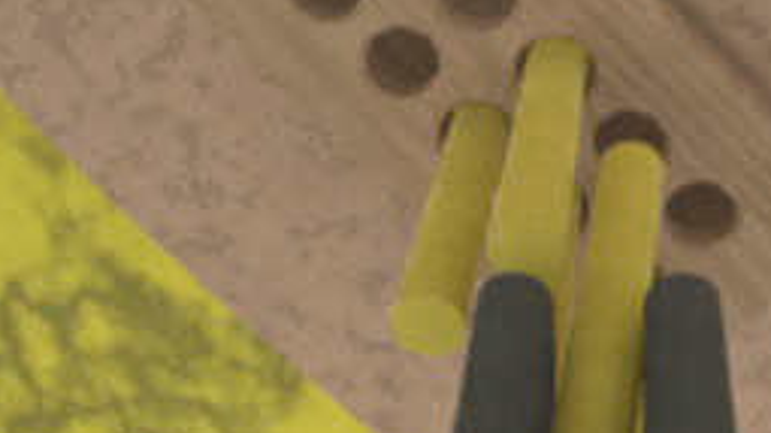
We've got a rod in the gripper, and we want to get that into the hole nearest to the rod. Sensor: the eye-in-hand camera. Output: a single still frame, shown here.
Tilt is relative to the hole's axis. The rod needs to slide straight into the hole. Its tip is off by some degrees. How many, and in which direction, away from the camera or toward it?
3 degrees, toward the camera.
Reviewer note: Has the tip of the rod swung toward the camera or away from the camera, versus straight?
The tip has swung 3° toward the camera.
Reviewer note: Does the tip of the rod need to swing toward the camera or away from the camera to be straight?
The tip needs to swing 3° away from the camera.
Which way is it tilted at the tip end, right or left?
right
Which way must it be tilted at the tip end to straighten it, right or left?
left
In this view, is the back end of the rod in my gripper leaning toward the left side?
Yes
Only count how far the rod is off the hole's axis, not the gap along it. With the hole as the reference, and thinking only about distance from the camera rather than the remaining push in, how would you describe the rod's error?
Closer to the camera than the target
